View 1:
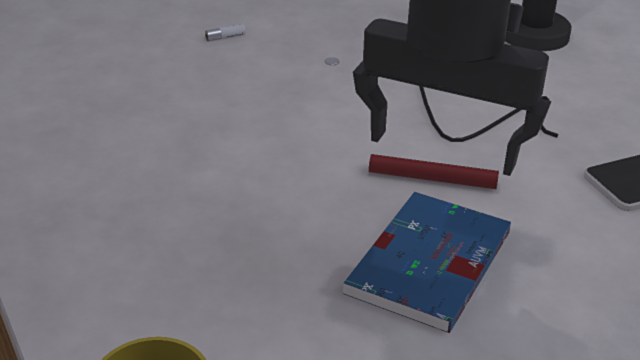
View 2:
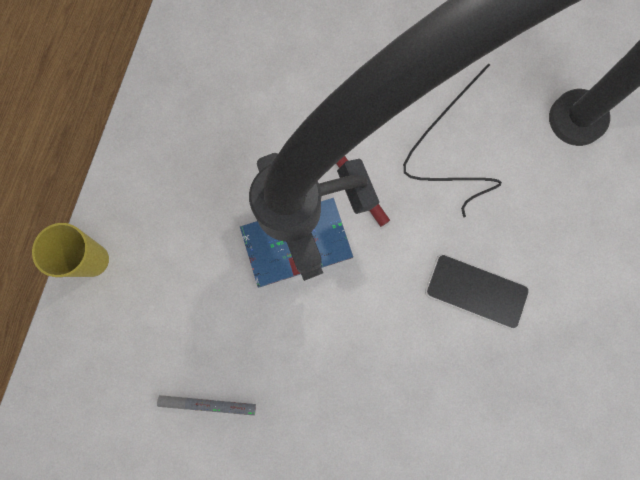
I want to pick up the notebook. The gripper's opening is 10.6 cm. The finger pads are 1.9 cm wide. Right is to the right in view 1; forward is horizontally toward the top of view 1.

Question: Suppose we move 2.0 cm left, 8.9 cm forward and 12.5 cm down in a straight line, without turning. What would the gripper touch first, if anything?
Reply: The notebook
